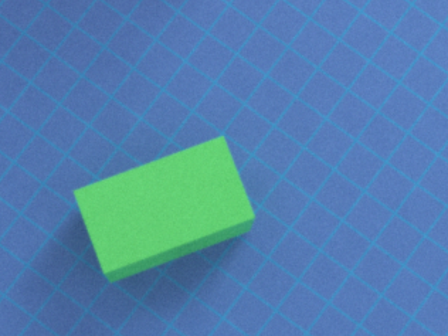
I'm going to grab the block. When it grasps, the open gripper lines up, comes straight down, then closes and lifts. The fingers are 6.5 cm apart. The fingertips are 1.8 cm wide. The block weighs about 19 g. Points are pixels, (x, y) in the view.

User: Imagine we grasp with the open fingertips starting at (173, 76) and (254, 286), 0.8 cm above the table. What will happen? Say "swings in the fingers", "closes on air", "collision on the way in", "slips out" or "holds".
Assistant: holds
